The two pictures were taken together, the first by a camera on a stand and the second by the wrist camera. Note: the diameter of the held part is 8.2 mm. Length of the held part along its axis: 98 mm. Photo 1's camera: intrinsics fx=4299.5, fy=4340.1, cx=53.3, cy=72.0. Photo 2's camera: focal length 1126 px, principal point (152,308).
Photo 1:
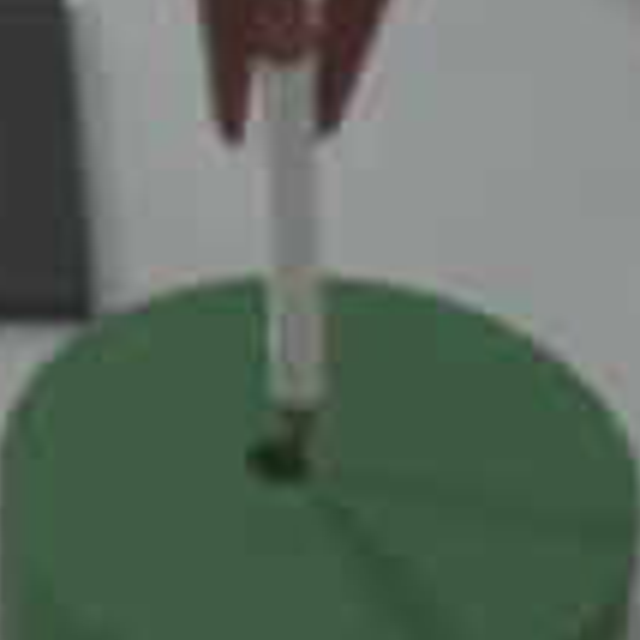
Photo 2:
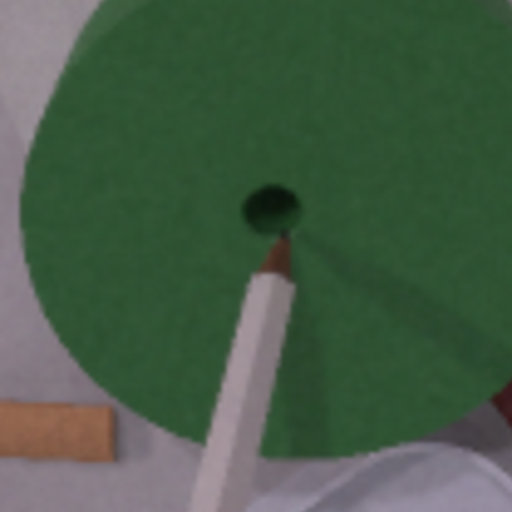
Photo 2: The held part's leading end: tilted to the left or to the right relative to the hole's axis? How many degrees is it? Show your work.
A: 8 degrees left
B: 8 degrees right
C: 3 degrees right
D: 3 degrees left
Leading end at (286,229)
50 mm back along its center line: (234,441)
If it were straight, that would be at (287,408)
The difference has a component of 53.3 px to the left
At about 7.28 px/mm, that's 53.3 / 7.28 = 7.3 mm
Its rear end leans asin(7.3 / 50) = 8° that way, so its leading end points to the right
Answer: B
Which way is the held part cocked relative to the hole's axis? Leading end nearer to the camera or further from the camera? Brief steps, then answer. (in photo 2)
If it were straight, the held part would be seen about 29° from end-on
It's seen about 37° from end-on
Its rear end leans 37 - 29 = 8° further from the camera, so its leading end points nearer to the camera
Answer: nearer
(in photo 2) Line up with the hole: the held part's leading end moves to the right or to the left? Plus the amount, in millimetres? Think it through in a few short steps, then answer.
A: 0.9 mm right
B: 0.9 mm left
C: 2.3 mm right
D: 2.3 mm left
Leading end at (286,229), hole at (273,213)
Gap along the axis ≈ 1.2 mm
Pushed straight in, it lands at (286,226)
Its miss has a component of 13.3 px to the right
Scale that way ≈ 5.81 px/mm
Offset = 13.3 / 5.81 = 2.3 mm
Answer: D
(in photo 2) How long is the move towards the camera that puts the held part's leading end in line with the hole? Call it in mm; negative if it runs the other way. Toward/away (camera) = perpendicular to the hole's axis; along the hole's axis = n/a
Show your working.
Photo 2: leading end at (286,229), hole at (273,213)
Photo 1: leading end at (300,459), hole at (280,458)
Let g be the gap along the axis, d the offset away from photo 2's camera, and s the offset to the right in photo 2
s ≈ 2.3 mm
In photo 2 it looks 2.6 mm out along the axis: 0.47 g + 0.88 d - 0.01 s = 2.6
In photo 1 it looks 0.1 mm out along the axis: 0.76 g - 0.59 d + 0.27 s = 0.1
Solving: g = 1.2 mm, d = 2.4 mm
Answer: 2.4
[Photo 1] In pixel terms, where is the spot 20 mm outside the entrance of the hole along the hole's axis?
(288,355)
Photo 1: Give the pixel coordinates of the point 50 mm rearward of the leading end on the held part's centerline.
(292,237)
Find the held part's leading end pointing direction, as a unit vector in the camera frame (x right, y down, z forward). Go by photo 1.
[0.07, 0.70, 0.71]
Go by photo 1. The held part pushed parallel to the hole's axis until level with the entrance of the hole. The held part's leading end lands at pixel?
(300,465)
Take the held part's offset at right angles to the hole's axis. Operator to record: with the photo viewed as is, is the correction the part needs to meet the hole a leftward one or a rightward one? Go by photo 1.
Leftward
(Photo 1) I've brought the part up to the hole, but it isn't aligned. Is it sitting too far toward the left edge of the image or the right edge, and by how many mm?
The right edge, 3.1 mm
